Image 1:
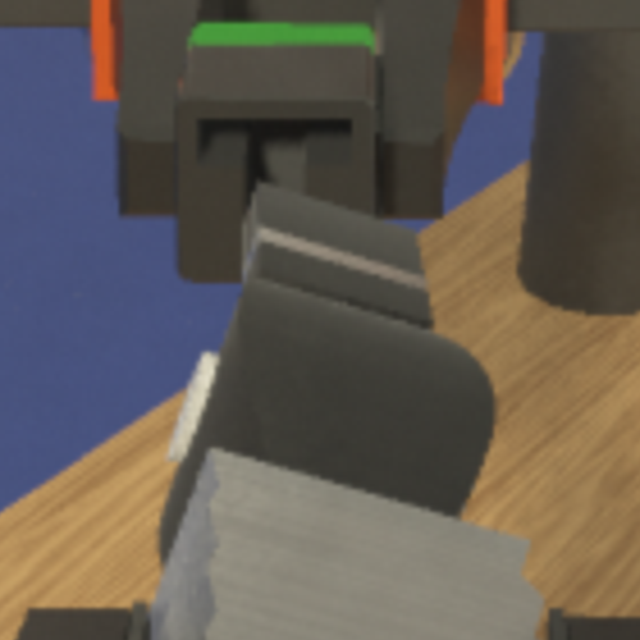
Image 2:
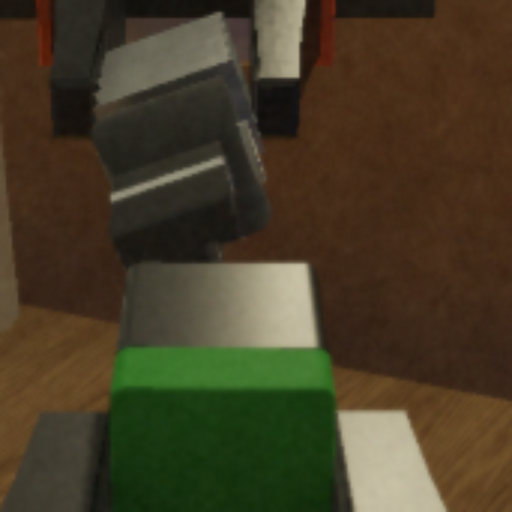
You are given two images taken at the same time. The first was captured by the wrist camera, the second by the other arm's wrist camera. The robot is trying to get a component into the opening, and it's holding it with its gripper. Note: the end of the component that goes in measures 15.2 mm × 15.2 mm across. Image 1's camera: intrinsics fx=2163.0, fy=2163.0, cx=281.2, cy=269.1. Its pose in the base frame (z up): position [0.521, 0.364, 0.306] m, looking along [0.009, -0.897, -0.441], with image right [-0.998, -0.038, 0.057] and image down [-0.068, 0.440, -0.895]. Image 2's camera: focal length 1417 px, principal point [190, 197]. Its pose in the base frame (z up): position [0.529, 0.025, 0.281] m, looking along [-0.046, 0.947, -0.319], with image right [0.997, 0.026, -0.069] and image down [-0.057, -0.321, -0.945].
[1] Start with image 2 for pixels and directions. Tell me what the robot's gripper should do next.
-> Swing the component's tail end 3° right, pivoting on its leading end. Turn it 19° counterclockwise, as seen from its tail end. Move the component 4 mm right and 1 mm toward the camera. Then guide it straight in.

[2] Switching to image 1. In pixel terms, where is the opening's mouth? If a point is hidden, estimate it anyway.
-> [274, 192]

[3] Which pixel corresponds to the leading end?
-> [310, 275]

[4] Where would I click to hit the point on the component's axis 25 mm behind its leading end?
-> [319, 398]

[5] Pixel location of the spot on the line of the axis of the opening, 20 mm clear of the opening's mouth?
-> [266, 266]

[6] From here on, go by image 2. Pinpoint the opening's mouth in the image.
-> [222, 345]

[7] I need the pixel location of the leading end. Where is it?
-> [189, 271]

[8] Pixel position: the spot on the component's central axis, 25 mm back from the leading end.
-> [184, 196]

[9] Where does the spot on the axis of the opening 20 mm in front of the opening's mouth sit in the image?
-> [222, 266]

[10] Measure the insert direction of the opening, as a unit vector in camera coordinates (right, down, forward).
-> [-0.02, 0.38, -0.92]

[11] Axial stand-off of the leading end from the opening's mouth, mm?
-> 20 mm

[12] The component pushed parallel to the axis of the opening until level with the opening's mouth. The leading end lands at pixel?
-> [185, 351]

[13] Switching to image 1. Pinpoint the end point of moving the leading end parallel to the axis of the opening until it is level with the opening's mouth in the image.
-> [314, 199]
